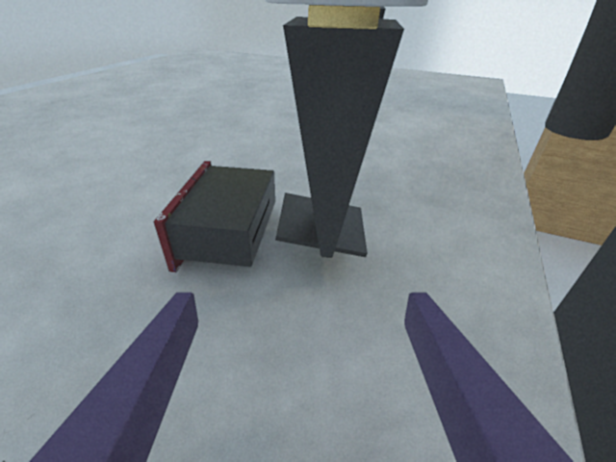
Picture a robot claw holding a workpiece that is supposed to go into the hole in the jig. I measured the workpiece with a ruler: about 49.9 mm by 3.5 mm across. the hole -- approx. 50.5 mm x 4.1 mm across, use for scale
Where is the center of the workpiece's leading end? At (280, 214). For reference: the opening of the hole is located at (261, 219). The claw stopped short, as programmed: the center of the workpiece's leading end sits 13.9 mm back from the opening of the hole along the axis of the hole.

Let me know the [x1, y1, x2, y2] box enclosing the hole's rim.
[252, 197, 269, 245]
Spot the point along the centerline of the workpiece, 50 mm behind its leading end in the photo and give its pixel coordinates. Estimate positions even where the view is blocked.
(354, 228)
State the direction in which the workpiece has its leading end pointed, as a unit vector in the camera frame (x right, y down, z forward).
[-0.98, -0.19, -0.06]
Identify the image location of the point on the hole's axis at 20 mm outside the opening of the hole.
(290, 222)
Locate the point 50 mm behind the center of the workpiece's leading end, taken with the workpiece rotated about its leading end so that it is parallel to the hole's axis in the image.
(356, 221)
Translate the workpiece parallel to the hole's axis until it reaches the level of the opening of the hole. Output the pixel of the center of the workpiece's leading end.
(259, 212)
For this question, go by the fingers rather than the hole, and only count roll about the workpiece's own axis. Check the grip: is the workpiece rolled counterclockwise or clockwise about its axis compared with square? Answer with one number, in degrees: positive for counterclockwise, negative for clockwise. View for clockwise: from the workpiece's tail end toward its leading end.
0
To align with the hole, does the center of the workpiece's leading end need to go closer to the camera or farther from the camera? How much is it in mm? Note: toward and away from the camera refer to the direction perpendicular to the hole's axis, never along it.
Hard to tell from this view: probably between 3 mm closer and 11 mm farther. I'd look again from closer, or from another side.
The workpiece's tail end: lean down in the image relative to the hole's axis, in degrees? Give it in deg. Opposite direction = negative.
6
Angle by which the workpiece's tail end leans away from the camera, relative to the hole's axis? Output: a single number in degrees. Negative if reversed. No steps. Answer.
9
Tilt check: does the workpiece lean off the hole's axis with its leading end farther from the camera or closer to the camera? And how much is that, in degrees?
closer, 9°
